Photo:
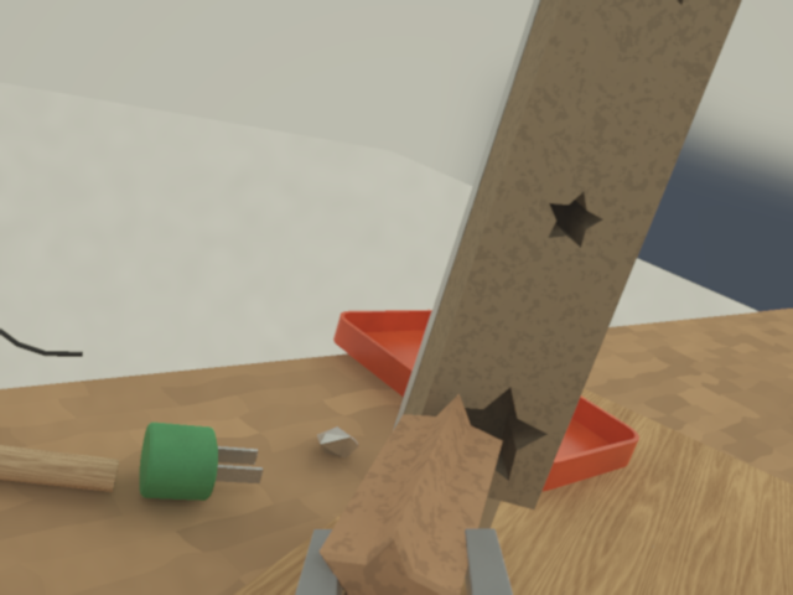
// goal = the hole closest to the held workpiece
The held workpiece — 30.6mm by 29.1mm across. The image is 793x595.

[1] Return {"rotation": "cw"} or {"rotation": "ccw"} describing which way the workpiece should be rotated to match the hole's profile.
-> {"rotation": "cw"}

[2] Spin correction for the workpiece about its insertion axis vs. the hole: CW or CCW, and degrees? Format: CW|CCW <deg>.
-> CW 7

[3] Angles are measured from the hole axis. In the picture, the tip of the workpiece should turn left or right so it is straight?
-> left

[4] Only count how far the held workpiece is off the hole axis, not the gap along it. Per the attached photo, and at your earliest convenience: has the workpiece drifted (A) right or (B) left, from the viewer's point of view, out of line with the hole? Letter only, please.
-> B

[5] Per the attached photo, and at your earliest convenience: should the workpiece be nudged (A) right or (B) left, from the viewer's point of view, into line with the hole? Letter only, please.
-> A

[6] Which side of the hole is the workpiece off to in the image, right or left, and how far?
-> Left, 13.0 mm

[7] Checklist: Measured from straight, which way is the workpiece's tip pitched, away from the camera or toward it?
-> The tip is pitched 5° away from the camera.

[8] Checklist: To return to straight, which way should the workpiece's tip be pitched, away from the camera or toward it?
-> The tip should be pitched 5° toward the camera.

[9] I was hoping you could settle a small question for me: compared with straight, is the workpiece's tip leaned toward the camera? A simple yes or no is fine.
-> No
